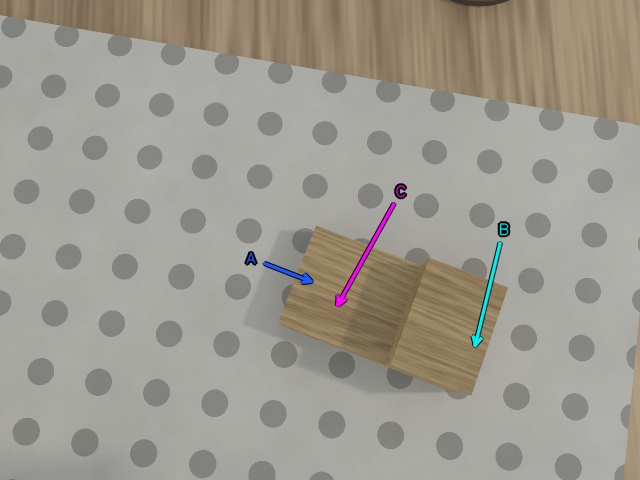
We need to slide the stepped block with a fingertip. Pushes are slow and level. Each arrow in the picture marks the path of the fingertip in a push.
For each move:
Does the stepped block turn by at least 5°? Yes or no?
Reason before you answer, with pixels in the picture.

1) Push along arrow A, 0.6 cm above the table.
Center of mass: (404, 315)
Path: (264, 263) to (311, 281)
The line of the push goes through the center of mass.
That leaves almost no lever to turn it.
Answer: No
